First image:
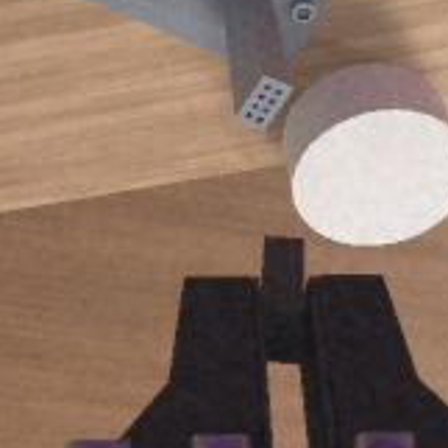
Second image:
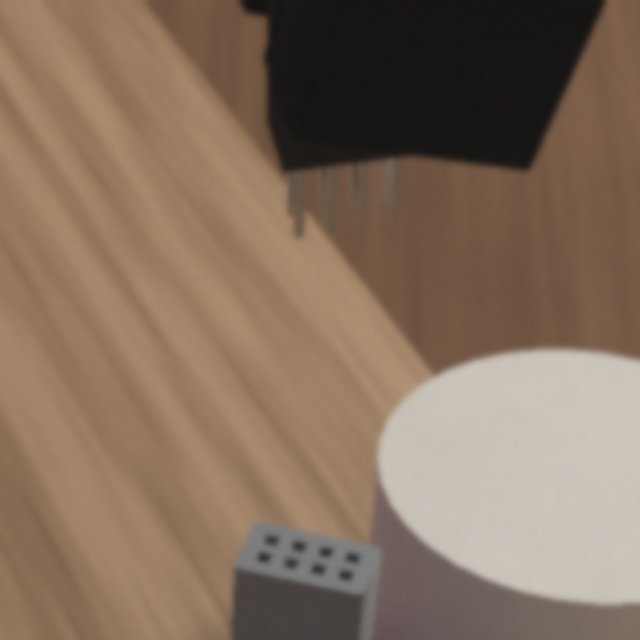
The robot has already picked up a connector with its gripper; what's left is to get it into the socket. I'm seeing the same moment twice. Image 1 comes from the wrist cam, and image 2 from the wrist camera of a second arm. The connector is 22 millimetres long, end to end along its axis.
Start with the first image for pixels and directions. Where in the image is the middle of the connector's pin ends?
(282, 231)
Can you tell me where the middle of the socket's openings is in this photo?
(263, 103)
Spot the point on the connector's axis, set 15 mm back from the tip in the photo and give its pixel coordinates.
(281, 299)
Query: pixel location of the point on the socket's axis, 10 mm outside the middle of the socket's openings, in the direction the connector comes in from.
(269, 134)
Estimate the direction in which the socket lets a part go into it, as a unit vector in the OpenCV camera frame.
[-0.03, -0.55, 0.84]
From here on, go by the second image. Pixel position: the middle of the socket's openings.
(307, 557)
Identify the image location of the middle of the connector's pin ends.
(342, 218)
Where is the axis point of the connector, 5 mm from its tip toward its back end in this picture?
(344, 166)
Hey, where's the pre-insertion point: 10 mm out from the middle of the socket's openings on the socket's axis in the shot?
(314, 467)
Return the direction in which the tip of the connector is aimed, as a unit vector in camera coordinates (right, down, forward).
[0.02, 0.59, 0.81]
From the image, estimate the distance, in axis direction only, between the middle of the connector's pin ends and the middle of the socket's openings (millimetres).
35 mm
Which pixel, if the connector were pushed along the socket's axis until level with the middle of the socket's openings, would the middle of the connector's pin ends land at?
(316, 559)
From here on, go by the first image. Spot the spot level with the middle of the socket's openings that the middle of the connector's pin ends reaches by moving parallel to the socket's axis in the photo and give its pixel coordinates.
(261, 106)
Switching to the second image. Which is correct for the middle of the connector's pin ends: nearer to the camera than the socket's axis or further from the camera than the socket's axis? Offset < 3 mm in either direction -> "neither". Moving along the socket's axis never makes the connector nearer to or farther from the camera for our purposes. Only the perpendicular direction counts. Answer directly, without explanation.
neither
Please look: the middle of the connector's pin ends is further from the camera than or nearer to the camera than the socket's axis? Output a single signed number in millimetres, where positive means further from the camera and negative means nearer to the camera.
0
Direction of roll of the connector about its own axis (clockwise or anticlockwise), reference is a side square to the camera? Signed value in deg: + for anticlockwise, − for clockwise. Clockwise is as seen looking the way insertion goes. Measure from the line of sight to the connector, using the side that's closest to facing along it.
14
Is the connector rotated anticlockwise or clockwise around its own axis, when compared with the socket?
Anticlockwise
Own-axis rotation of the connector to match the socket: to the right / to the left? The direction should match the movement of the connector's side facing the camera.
Left
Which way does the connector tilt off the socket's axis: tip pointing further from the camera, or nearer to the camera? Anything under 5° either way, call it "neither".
Further
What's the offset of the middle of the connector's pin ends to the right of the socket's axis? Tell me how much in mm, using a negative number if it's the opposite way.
1
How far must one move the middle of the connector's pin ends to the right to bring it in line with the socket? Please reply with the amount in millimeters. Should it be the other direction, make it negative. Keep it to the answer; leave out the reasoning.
-1
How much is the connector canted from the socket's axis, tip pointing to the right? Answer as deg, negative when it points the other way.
2
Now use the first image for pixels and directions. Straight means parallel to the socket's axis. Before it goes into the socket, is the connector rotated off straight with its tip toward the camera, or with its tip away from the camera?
It's rotated with its tip away from the camera.
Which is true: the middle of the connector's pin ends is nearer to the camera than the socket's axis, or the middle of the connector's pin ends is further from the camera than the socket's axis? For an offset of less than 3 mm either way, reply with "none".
none
